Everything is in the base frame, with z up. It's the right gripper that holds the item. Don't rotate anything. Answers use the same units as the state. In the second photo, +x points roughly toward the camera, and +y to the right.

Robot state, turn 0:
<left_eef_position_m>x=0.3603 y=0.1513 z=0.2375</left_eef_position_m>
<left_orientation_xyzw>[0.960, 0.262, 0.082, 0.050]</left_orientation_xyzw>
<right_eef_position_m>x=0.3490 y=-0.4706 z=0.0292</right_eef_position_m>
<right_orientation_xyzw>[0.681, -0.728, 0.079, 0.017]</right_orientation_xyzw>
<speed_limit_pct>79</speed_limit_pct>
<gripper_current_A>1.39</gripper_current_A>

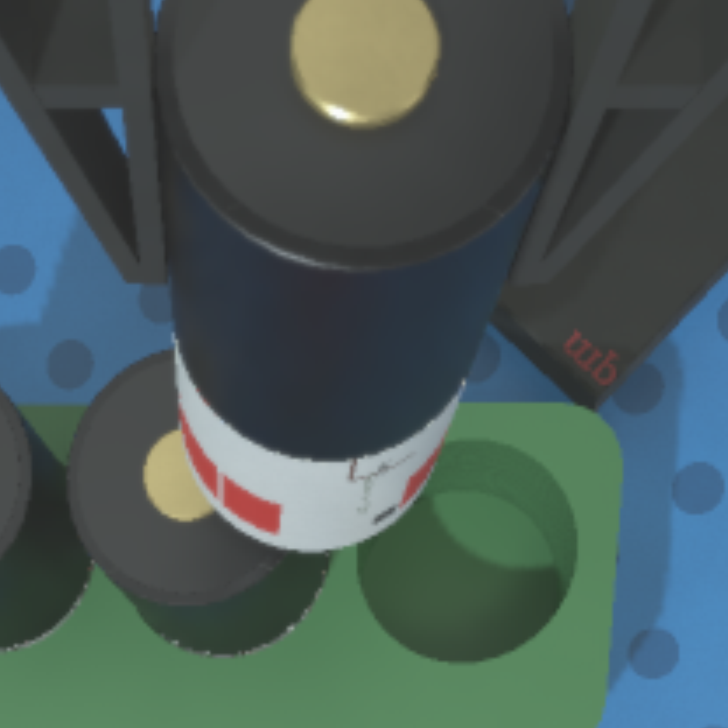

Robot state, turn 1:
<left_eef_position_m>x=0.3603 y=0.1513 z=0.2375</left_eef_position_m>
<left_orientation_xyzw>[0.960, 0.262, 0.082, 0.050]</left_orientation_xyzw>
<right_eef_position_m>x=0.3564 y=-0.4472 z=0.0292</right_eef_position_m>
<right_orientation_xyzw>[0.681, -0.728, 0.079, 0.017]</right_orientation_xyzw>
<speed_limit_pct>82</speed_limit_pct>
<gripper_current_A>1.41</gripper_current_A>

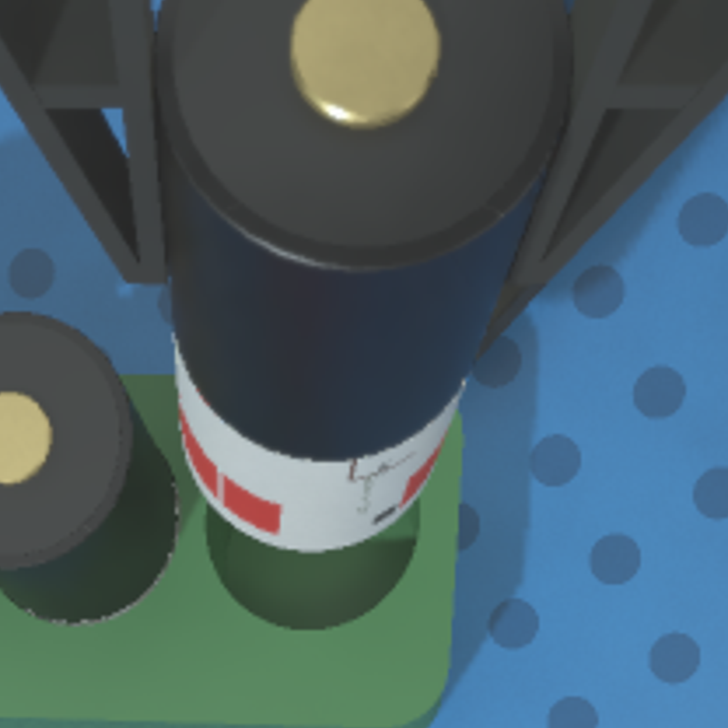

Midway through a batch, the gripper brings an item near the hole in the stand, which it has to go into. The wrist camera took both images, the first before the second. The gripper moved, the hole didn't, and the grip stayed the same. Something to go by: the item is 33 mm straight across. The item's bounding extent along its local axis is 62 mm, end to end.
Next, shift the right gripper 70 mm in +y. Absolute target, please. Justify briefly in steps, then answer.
Now at x=0.3564 y=-0.4472 z=0.0292
Move by x=0.0000 y=0.0700 z=0.0000
x: 0.3564 + 0.0000 = 0.3564
y: -0.4472 + 0.0700 = -0.3772
z: 0.0292 + 0.0000 = 0.0292
Answer: x=0.3564 y=-0.3772 z=0.0292
